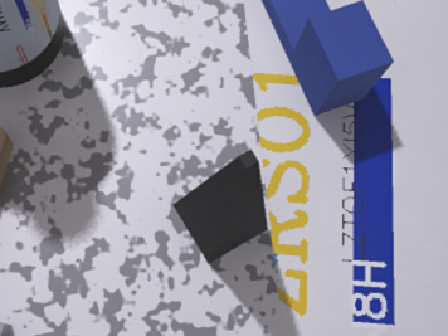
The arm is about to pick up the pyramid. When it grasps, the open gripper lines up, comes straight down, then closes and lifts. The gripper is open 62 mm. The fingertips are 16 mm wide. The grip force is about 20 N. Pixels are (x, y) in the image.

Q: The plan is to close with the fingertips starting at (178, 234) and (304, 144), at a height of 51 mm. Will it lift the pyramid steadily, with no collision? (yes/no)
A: yes
